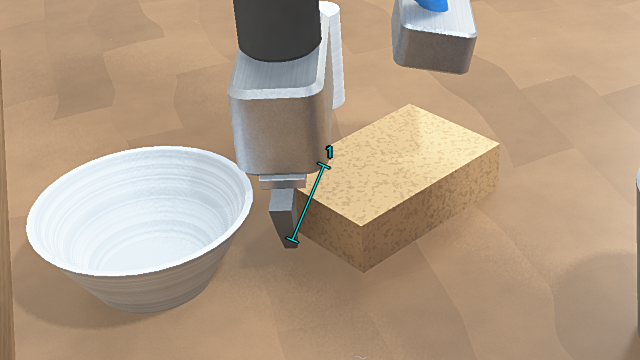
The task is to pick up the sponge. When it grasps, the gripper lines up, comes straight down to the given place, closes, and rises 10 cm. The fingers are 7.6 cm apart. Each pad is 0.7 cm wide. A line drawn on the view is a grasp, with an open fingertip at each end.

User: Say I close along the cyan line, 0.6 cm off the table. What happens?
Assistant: It slips out as the fingers close.

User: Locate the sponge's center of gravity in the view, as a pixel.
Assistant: (388, 181)
